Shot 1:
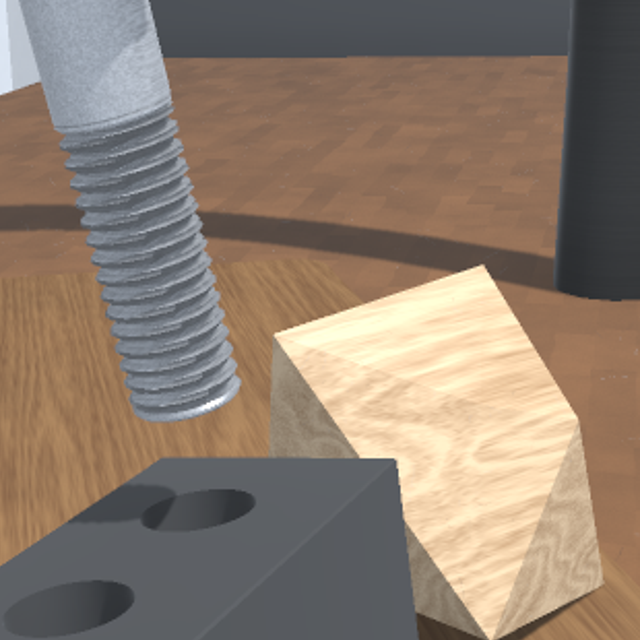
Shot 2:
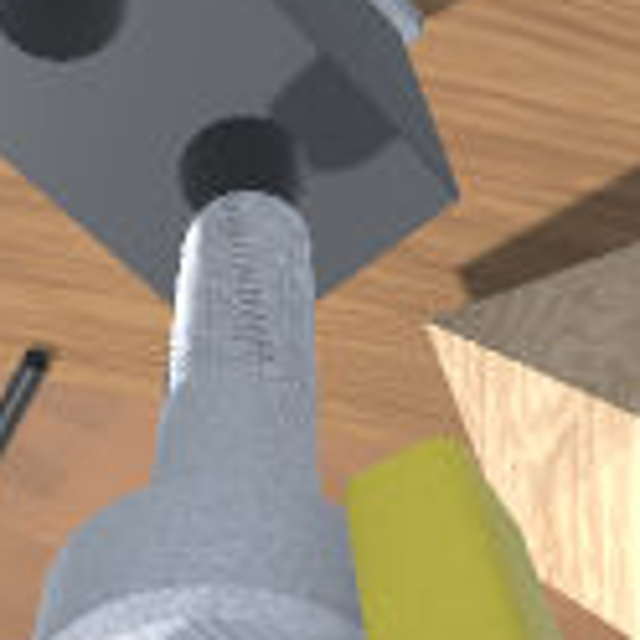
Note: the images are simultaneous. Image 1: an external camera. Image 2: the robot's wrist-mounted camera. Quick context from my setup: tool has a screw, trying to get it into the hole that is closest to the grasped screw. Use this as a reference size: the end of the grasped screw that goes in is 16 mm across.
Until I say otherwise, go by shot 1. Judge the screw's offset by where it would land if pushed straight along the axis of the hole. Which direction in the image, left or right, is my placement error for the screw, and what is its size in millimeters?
Right, 1.2 mm

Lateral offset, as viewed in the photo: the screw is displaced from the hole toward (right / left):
Right

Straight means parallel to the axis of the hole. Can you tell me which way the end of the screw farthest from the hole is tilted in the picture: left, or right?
Left

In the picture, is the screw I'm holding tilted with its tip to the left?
No

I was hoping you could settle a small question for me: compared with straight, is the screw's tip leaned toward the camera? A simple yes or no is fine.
No
